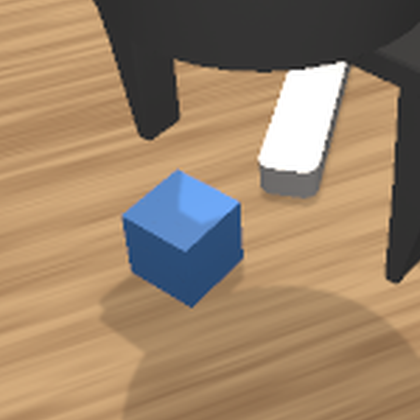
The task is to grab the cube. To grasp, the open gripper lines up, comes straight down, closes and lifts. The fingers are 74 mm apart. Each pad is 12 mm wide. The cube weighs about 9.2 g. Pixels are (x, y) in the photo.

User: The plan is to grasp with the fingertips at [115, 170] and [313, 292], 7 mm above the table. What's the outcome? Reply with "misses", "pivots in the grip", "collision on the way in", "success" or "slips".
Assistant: success
